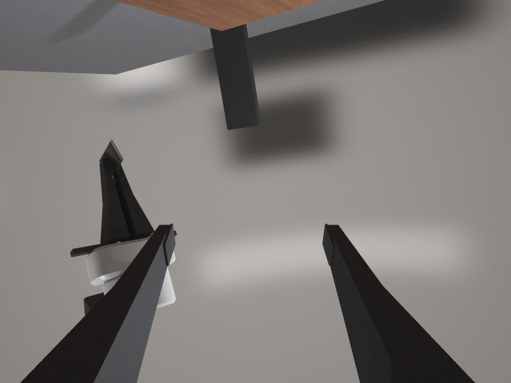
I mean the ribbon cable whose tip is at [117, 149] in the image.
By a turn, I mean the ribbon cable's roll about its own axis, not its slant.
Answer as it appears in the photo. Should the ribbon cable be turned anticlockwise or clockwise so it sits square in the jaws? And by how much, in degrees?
16.7 deg clockwise
